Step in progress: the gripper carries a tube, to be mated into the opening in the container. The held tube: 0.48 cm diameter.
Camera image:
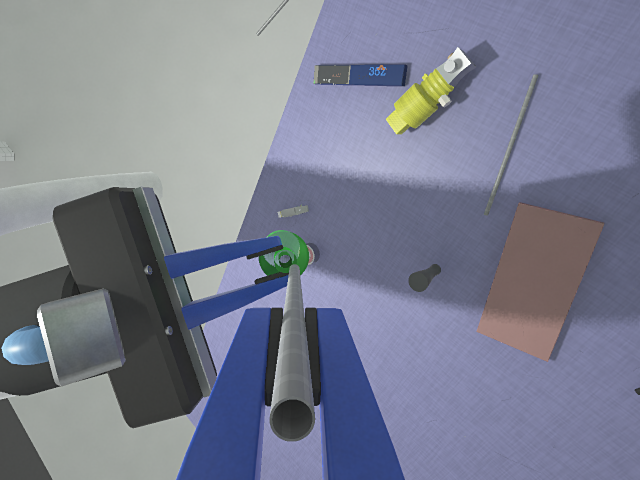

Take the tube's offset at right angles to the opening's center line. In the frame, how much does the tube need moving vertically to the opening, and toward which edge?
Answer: 2 mm, toward the top edge

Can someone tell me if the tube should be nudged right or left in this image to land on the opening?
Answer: It should be nudged left.

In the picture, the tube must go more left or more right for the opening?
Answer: More left

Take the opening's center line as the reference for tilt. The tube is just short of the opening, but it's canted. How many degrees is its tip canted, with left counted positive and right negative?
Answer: -3°

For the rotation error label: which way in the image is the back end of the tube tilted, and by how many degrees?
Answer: Left, 3°
